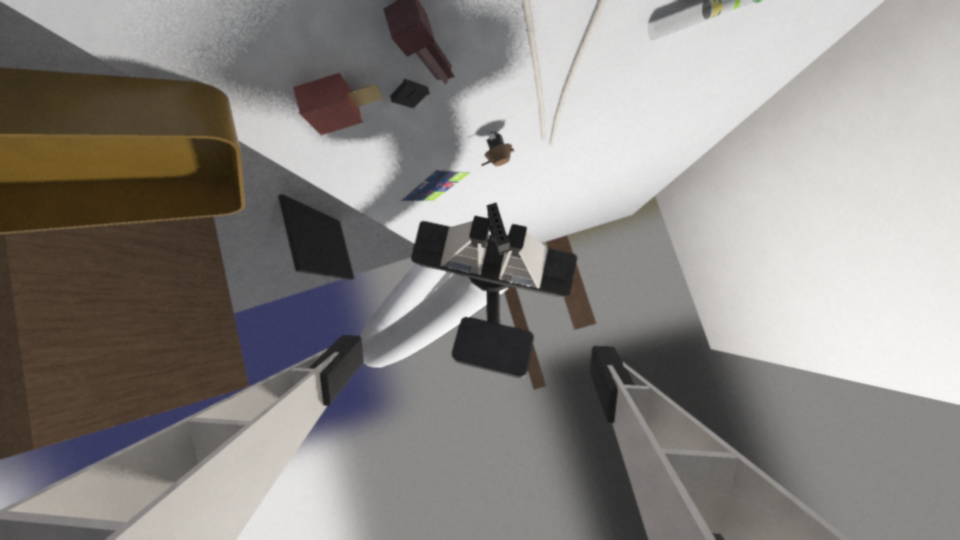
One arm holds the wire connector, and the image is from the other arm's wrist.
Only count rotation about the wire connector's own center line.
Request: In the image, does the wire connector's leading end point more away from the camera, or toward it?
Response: Toward
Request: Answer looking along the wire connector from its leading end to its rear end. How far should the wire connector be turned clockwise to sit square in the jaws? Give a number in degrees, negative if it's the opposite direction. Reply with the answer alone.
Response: +29
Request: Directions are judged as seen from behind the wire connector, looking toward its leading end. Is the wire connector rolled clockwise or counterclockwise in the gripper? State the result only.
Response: Clockwise
